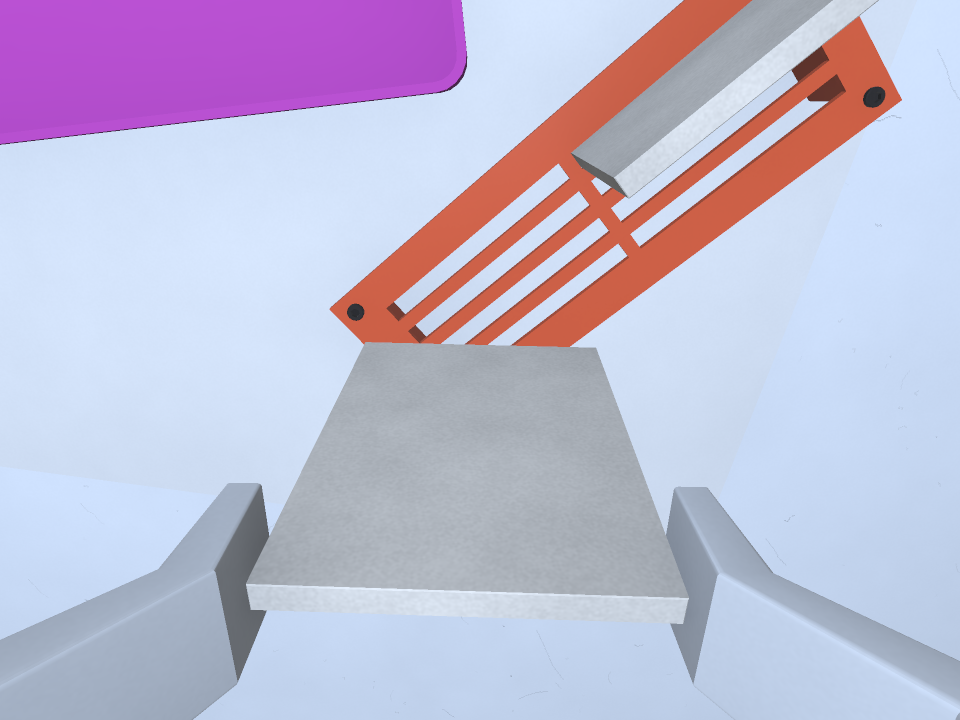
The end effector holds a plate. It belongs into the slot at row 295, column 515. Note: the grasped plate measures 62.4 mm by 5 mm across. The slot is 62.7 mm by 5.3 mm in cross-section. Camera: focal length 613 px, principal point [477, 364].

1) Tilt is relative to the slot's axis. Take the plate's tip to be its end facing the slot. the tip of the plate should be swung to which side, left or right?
left
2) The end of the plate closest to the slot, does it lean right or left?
It leans right.
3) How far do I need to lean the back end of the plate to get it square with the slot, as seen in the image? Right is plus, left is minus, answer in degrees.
2.1°
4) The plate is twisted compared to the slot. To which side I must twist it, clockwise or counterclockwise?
Counterclockwise
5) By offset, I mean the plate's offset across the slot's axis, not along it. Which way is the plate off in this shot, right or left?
It's off to the left.
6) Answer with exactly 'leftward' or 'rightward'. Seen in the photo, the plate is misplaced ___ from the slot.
leftward
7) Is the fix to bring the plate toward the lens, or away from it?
Toward the lens, 9.9 mm.
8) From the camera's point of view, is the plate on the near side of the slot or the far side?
The far side.
